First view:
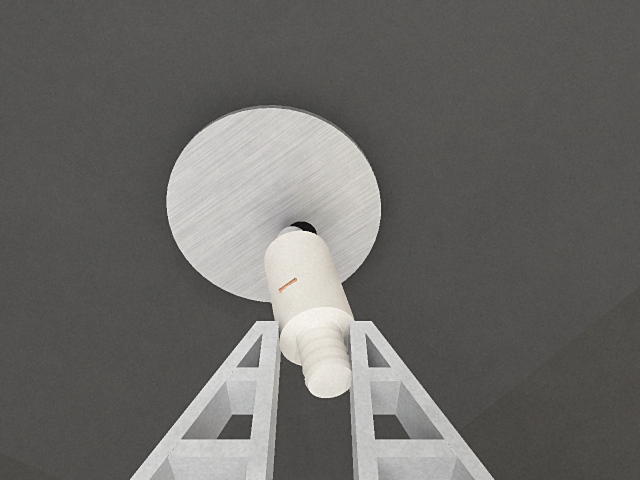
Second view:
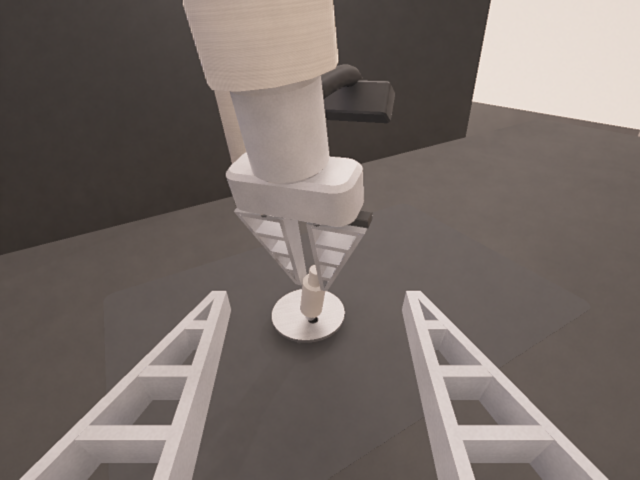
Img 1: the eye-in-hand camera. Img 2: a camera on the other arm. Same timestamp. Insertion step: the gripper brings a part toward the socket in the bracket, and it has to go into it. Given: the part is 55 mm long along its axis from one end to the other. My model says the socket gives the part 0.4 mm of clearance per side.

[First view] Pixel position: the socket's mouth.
(301, 235)
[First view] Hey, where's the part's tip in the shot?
(291, 237)
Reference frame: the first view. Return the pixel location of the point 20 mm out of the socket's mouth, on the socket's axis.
(299, 271)
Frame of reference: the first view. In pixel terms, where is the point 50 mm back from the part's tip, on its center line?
(326, 364)
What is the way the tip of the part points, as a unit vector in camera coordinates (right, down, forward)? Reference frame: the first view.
[-0.19, -0.54, 0.82]
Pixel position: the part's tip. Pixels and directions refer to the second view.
(310, 316)
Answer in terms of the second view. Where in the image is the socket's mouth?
(313, 319)
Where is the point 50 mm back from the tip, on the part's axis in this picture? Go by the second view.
(315, 274)
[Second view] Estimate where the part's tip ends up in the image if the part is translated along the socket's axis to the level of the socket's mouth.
(310, 318)
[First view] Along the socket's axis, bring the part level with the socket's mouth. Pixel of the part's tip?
(291, 234)
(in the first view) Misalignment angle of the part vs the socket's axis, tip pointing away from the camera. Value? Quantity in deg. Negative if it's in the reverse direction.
-4
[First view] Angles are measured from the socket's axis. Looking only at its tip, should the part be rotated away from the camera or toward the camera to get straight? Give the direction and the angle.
Away from the camera, 4°
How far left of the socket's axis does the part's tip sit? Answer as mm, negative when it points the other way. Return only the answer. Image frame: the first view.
2.9
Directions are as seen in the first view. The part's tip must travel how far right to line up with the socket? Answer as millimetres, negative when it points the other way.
2.9
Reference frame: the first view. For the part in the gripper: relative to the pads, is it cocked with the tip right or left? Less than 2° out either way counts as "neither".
Left
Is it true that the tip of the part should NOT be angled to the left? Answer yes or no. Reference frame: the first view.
yes
